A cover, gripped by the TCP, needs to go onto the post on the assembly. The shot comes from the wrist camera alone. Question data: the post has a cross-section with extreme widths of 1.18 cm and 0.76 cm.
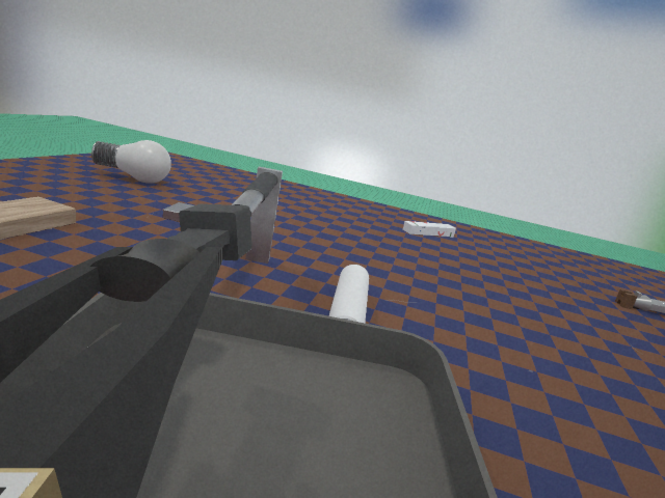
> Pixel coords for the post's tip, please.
(239, 212)
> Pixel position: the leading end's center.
(224, 226)
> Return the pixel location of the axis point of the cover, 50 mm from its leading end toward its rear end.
(155, 264)
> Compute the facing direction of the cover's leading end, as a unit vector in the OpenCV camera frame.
[0.18, -0.28, 0.94]
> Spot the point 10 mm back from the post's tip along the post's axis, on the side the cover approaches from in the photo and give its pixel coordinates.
(235, 217)
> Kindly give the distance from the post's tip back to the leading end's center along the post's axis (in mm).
31 mm
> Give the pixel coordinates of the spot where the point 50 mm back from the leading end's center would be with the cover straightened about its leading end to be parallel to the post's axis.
(185, 272)
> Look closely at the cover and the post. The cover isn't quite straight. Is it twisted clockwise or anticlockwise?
anticlockwise
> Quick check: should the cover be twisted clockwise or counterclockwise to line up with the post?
clockwise
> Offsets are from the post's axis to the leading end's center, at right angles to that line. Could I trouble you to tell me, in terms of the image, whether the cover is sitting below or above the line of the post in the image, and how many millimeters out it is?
Above, 1 mm
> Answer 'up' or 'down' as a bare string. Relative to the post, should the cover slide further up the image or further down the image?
down
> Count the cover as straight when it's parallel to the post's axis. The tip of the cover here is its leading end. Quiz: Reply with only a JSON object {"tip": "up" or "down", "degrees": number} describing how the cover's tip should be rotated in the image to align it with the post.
{"tip": "up", "degrees": 2}
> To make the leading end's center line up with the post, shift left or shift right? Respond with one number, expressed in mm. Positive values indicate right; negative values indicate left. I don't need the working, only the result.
0
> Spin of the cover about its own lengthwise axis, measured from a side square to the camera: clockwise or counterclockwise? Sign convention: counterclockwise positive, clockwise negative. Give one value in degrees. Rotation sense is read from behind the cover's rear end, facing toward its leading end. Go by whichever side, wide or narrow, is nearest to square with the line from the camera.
-29
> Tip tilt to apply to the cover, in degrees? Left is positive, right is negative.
+10°
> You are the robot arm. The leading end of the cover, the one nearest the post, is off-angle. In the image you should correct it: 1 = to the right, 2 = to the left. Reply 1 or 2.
2
